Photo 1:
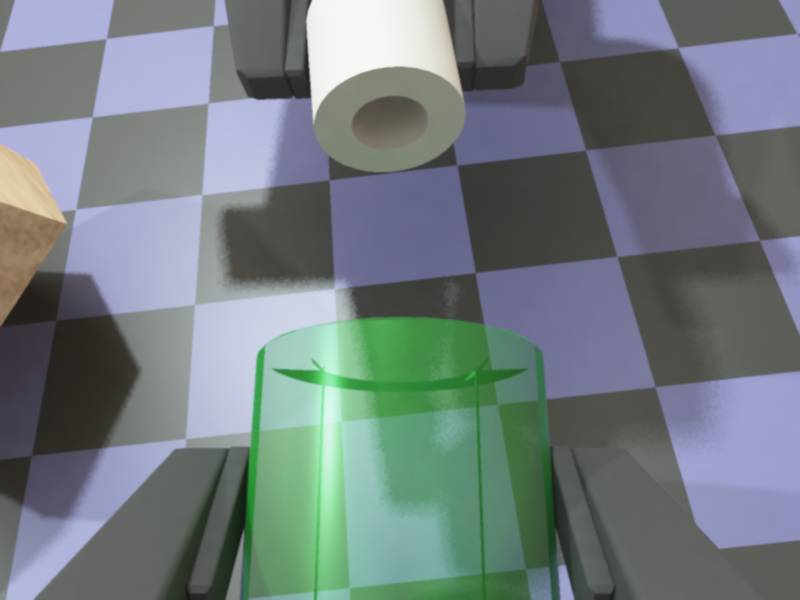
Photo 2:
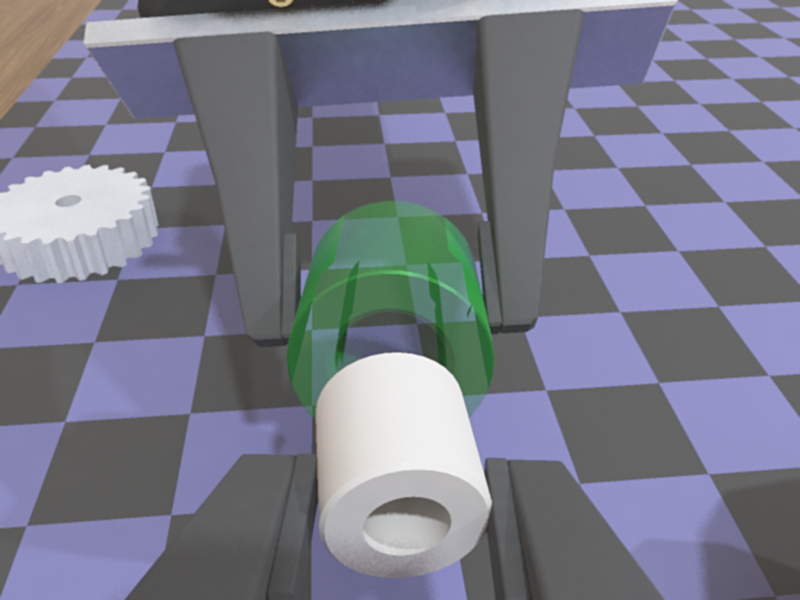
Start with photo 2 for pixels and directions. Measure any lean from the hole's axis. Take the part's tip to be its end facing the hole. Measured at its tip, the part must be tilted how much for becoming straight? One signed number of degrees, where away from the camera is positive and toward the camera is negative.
+8°

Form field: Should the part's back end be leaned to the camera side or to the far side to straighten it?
The back end should be leaned 8° to the camera side.

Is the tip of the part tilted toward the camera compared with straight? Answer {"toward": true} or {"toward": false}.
{"toward": true}

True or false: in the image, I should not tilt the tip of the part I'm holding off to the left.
True

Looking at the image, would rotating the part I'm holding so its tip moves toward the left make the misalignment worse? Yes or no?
Yes

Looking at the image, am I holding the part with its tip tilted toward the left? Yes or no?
Yes

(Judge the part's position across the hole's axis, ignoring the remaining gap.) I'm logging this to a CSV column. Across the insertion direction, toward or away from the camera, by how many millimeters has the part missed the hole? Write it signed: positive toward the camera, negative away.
9.6
